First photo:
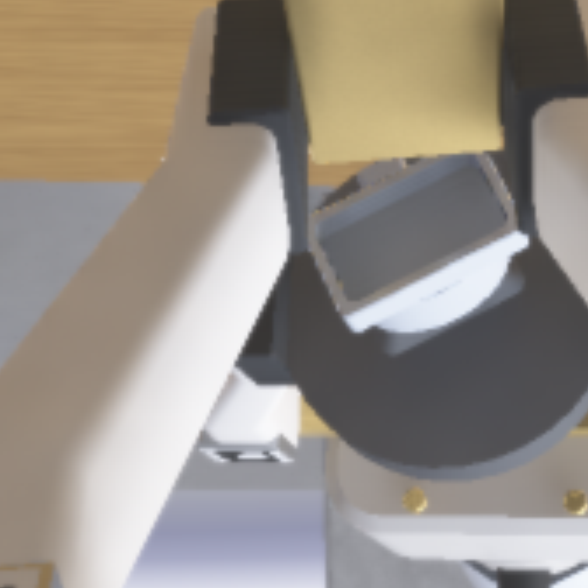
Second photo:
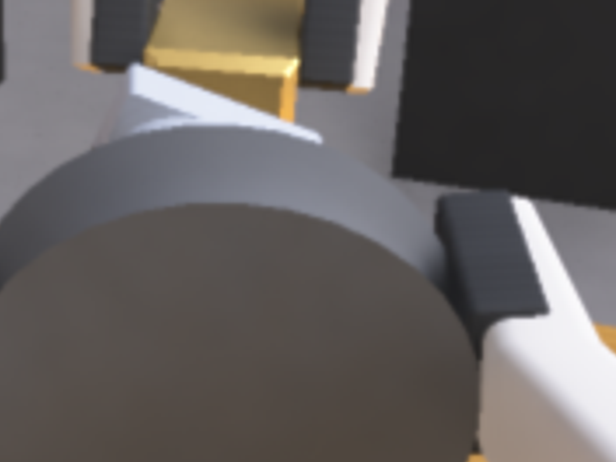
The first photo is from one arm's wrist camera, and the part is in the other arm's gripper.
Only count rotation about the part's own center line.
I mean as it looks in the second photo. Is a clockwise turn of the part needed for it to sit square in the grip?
no

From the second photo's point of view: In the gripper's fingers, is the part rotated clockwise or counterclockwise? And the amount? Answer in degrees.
clockwise, 27 deg

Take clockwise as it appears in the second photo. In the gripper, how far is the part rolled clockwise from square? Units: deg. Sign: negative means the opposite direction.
27
